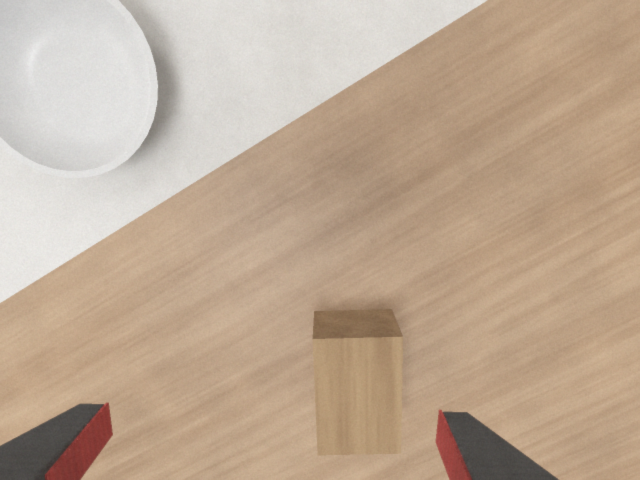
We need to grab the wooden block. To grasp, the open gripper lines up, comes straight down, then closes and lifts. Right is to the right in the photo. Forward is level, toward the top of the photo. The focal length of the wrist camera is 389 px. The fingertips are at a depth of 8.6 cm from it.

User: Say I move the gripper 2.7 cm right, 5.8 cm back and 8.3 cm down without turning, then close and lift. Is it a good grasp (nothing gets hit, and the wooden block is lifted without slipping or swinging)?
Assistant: No

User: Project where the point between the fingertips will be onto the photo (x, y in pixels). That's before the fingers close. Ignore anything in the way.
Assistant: (358, 405)

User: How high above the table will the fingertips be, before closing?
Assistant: 3.4 cm

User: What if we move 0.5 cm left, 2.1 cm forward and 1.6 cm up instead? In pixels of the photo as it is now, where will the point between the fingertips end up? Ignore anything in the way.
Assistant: (229, 379)

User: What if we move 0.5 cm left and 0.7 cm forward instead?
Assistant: (247, 393)
